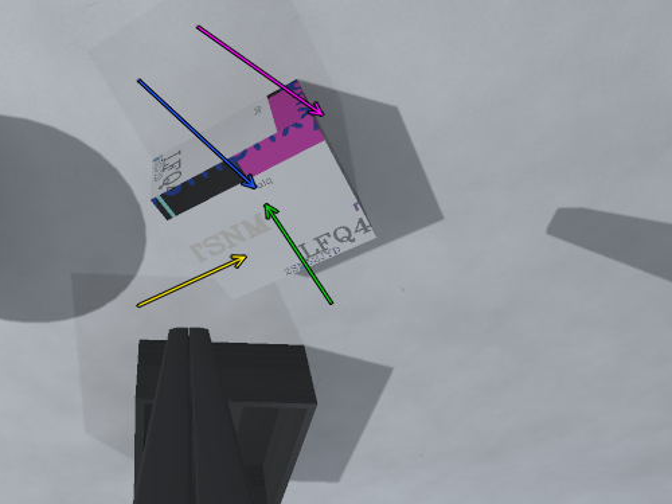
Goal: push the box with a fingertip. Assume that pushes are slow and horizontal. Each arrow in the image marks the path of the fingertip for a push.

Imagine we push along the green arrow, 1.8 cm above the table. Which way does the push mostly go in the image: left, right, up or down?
up

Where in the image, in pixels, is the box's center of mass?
[262, 197]

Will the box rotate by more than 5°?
No.
